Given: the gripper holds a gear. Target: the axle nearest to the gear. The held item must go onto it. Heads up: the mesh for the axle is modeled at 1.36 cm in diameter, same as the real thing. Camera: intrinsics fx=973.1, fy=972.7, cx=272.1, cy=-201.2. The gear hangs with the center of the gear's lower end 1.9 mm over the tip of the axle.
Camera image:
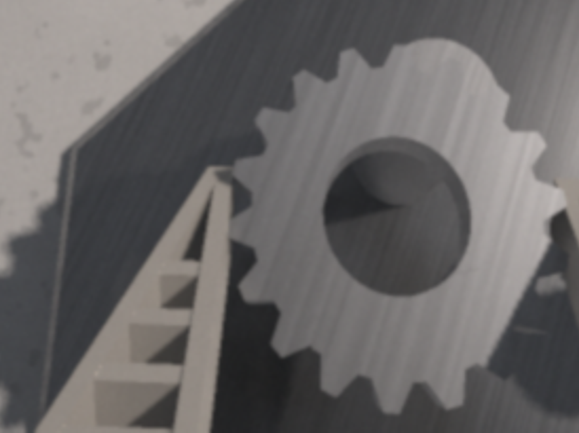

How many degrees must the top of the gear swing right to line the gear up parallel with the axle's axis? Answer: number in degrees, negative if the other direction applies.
3
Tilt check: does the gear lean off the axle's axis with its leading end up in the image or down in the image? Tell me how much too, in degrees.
0 deg
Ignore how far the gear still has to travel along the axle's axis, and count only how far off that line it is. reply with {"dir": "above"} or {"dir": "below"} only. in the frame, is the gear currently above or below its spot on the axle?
{"dir": "below"}
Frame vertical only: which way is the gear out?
Toward the bottom
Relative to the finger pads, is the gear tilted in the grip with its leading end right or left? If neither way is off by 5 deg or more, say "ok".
ok
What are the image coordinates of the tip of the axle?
(438, 99)
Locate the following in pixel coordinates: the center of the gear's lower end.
(390, 223)
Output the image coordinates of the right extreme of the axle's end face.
(500, 99)
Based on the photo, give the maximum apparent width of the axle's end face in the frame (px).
130 px
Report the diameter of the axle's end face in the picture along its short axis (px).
118 px
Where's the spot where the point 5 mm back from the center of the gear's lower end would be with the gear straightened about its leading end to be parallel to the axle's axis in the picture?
(396, 217)
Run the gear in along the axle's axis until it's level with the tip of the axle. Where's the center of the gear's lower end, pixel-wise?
(388, 225)
